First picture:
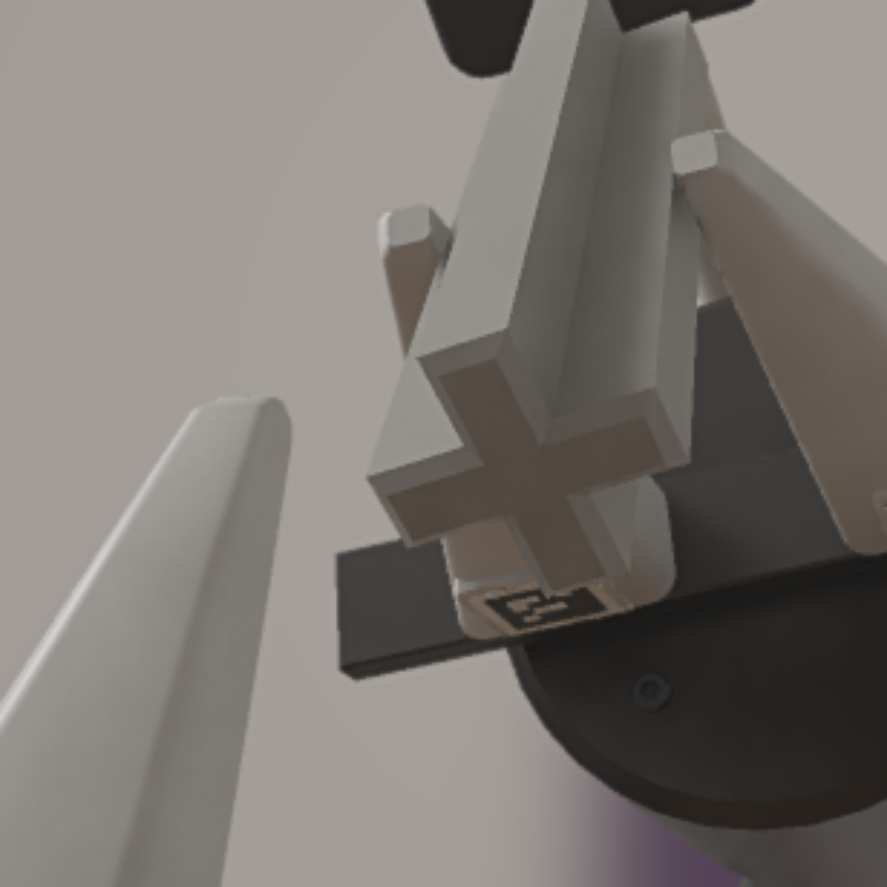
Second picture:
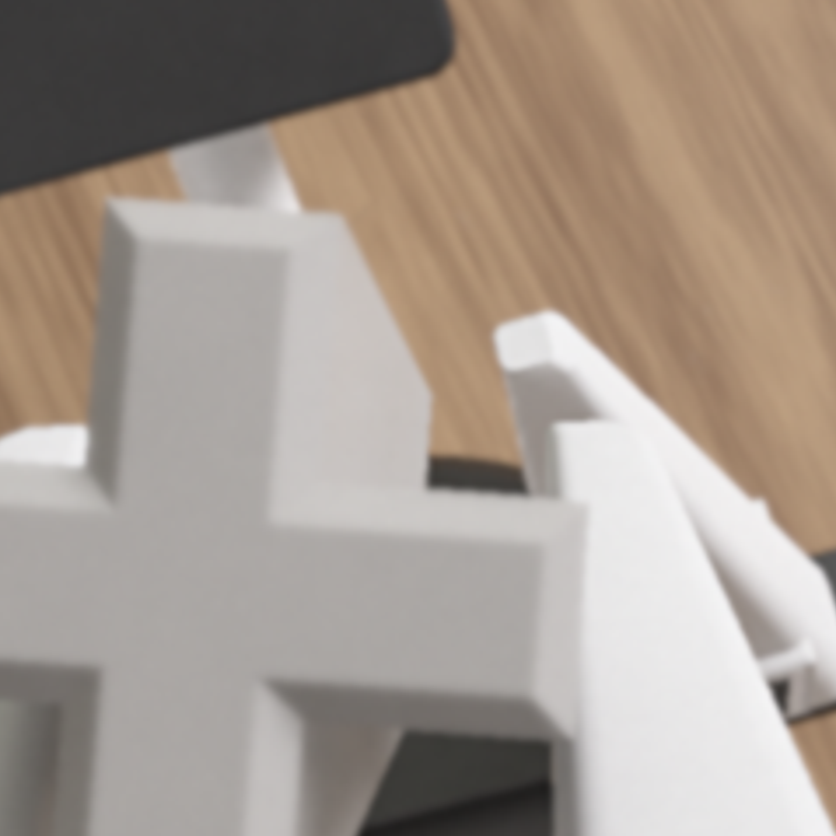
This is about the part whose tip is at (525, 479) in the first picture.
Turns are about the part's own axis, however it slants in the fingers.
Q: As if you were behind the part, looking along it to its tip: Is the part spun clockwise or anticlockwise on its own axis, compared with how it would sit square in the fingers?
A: clockwise

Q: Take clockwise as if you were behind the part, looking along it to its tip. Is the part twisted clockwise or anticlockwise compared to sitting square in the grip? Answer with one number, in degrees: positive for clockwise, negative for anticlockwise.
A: 4.7

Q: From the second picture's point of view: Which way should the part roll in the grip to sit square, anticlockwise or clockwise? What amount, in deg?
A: 4.7° anticlockwise
